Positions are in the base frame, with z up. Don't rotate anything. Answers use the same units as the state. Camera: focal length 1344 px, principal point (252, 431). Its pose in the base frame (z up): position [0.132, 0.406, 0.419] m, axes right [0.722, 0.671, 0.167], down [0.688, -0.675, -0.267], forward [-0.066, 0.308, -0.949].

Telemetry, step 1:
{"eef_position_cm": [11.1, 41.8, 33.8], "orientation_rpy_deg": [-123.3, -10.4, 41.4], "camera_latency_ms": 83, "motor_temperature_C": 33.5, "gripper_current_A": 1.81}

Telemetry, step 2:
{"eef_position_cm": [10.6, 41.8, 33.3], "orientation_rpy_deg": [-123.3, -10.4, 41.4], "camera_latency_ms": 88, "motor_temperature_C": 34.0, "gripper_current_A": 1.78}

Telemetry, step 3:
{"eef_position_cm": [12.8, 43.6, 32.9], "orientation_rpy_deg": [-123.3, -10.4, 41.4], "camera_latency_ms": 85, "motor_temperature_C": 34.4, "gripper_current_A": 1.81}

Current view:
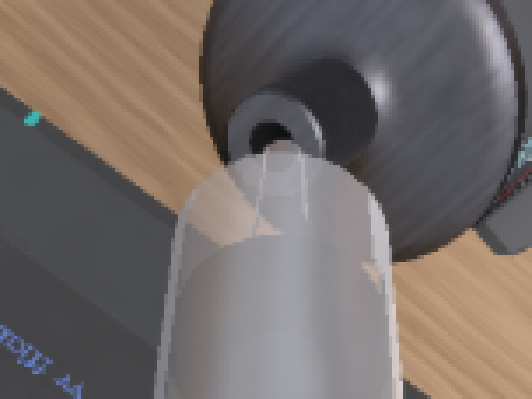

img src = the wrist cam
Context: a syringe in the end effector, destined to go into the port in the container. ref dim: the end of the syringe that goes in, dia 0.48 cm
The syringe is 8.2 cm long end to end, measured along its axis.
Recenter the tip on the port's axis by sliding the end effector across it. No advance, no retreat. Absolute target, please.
[12.3, 43.2, 32.2]
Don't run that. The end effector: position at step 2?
[10.6, 41.8, 33.3]
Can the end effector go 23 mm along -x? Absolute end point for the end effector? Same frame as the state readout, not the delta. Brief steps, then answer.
Now at [12.8, 43.6, 32.9]
Move by [-2.3, 0.0, 0.0]
x: 12.8 - 2.3 = 10.5
y: 43.6 + 0.0 = 43.6
z: 32.9 + 0.0 = 32.9
Answer: [10.5, 43.6, 32.9]
